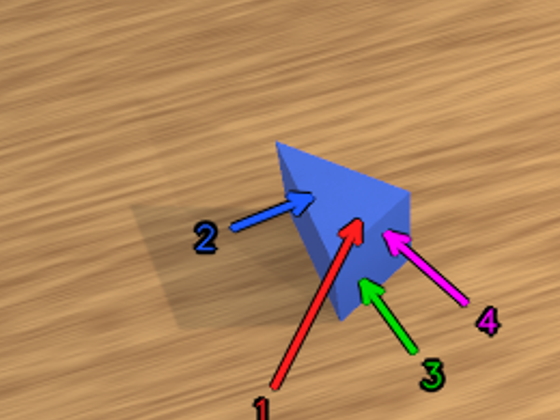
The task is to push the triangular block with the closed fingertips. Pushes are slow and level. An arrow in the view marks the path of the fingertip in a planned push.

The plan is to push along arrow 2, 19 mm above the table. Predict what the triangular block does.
It slides, and turns clockwise by about 35° (seen from above).
